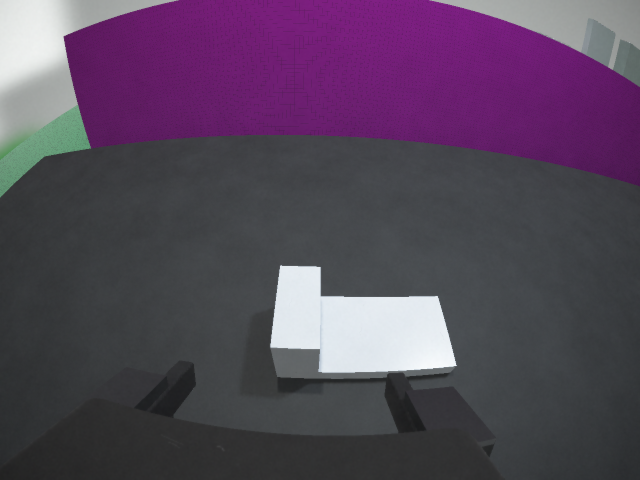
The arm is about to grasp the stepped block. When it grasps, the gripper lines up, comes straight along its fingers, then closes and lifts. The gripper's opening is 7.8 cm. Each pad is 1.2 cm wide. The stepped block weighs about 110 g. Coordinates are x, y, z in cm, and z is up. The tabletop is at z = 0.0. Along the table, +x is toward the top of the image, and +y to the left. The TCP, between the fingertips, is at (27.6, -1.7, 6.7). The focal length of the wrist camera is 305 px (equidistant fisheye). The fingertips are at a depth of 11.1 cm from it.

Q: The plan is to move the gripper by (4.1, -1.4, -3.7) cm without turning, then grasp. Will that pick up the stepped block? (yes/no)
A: yes

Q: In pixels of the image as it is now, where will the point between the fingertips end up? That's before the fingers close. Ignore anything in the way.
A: (319, 340)
